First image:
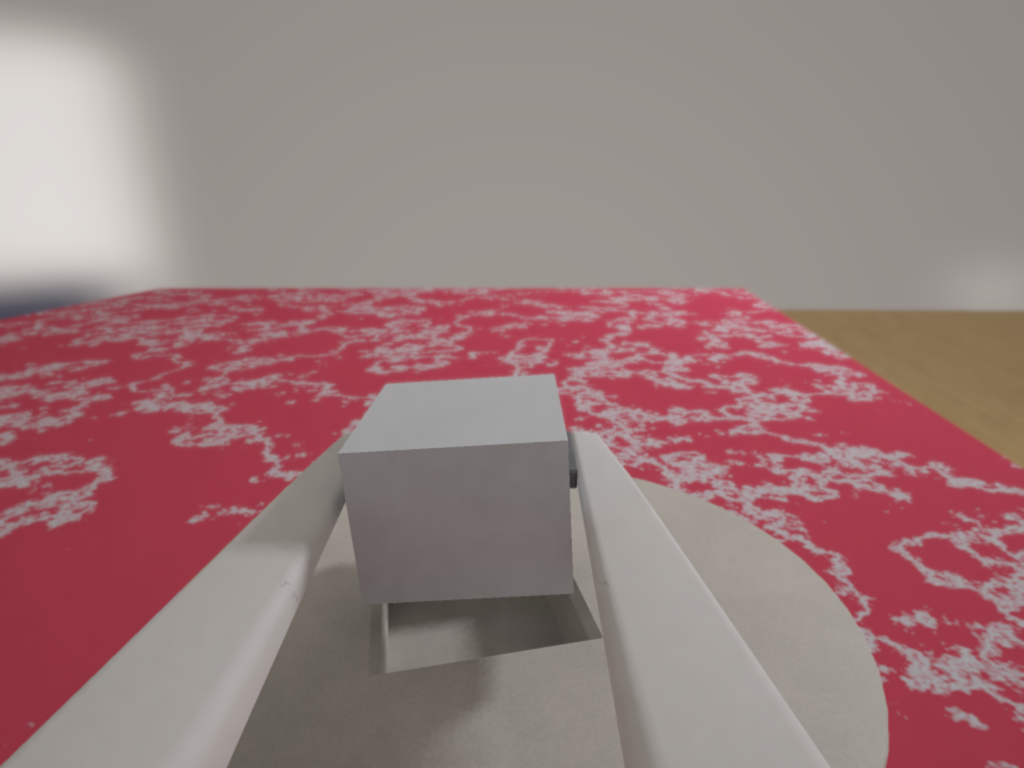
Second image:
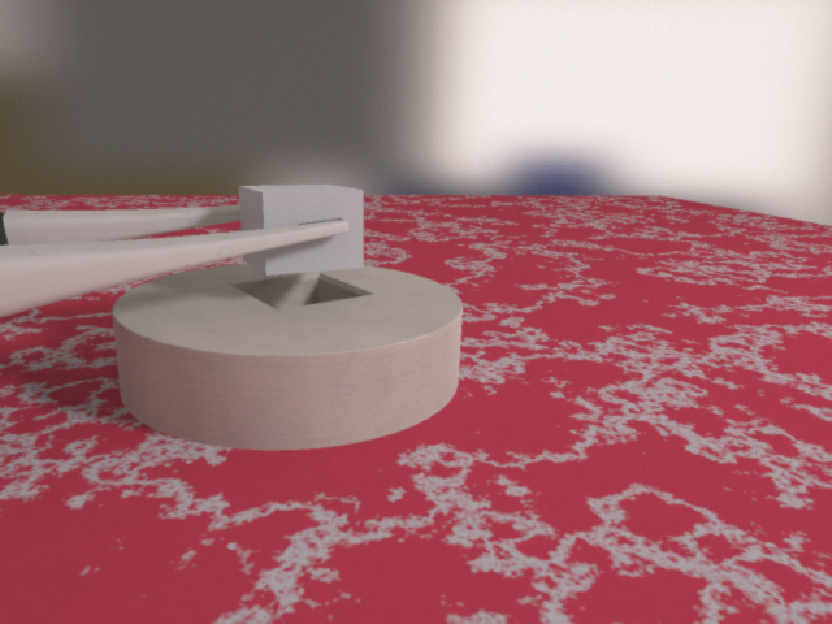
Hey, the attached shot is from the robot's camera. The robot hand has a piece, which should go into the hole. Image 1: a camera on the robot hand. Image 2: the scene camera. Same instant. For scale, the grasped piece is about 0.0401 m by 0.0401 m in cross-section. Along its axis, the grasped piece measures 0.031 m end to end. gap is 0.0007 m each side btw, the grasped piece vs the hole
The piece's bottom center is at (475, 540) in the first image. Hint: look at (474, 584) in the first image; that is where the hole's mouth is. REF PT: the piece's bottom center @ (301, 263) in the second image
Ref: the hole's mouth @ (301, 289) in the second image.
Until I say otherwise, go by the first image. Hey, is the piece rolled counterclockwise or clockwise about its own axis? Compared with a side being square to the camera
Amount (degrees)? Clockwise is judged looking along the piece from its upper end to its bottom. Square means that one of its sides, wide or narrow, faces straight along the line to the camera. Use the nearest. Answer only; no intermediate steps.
7 degrees clockwise
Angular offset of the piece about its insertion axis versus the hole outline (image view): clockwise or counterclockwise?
clockwise
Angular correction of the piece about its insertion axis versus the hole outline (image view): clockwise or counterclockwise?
counterclockwise
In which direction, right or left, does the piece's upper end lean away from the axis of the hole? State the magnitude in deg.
3 degrees left
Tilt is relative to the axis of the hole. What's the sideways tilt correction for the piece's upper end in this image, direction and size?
Right, 3°
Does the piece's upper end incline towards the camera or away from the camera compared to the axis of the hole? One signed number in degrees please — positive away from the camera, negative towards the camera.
0
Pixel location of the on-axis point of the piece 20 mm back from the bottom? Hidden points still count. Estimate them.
(467, 457)
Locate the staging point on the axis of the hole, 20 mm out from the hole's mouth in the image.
(470, 506)
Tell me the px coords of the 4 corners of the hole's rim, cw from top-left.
(382, 546), (541, 527), (590, 632), (379, 666)
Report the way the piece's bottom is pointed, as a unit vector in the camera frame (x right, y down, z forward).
[0.06, 0.95, 0.30]
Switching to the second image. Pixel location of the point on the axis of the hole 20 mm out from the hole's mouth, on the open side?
(300, 243)
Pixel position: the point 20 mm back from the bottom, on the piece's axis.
(299, 215)
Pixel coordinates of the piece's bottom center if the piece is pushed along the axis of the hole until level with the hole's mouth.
(301, 289)
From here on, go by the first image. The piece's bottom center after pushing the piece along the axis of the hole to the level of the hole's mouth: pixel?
(477, 584)
